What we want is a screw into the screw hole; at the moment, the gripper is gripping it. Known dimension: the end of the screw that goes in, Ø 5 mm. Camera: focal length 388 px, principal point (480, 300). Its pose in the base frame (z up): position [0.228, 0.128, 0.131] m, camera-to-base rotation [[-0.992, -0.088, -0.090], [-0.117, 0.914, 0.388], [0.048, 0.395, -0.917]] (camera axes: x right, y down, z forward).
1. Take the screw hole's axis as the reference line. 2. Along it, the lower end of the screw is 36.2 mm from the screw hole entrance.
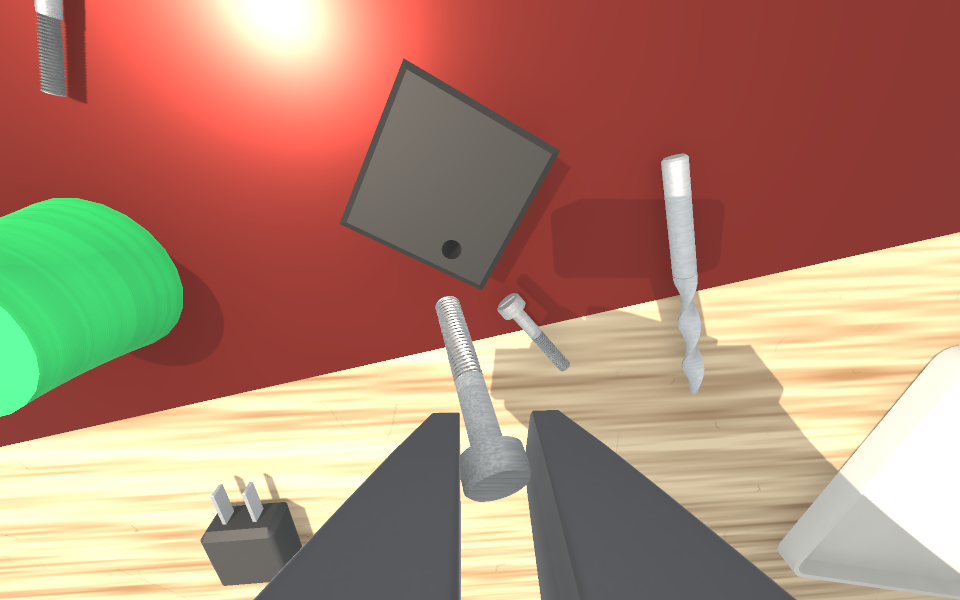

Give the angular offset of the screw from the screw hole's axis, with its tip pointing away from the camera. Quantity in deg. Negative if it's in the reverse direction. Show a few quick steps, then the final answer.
Tip at (447, 304)
30 mm back along its center line: (486, 442)
If it were straight, that would be at (440, 400)
The difference has a component of 51.2 px further from the camera
At about 5.89 px/mm, that's 51.2 / 5.89 = 8.7 mm
Its tail end leans asin(8.7 / 30) = 17° that way, so its tip points nearer to the camera
Answer: -17
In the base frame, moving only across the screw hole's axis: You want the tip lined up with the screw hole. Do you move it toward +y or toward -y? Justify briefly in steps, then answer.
Move to the right ≈ 0.0 mm, along [-1.00, -0.02, 0.00]
Move further from the camera ≈ -1.0 mm, along [-0.02, 1.00, 0.00]
y: 0.0 × -0.02 + -1.0 × 1.0 = -1.0 mm
Answer: -y
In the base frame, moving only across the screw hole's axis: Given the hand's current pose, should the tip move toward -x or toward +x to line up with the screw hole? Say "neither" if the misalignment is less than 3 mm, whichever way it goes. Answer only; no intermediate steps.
neither
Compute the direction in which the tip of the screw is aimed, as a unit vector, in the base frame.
[0.24, -0.28, -0.93]
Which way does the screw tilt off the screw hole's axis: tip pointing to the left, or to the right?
Left
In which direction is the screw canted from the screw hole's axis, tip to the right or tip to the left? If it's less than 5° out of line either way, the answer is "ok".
Left
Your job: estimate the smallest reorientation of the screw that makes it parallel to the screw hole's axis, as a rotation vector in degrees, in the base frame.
[17, 14, 0]
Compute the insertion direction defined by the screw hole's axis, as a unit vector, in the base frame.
[0.00, 0.00, -1.00]
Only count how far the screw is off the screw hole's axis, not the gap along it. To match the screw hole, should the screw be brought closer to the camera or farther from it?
Closer
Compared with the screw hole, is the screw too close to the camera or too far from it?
Too far
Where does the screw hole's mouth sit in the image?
(451, 249)
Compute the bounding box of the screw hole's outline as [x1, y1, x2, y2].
[441, 240, 461, 259]
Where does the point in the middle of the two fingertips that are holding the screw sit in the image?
(493, 439)
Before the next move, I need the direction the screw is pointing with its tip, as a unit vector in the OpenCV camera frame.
[-0.25, -0.65, 0.72]
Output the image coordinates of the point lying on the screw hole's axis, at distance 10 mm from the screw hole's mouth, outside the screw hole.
(450, 260)
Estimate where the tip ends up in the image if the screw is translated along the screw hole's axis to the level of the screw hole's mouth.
(451, 253)
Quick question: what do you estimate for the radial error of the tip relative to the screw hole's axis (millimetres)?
1.0
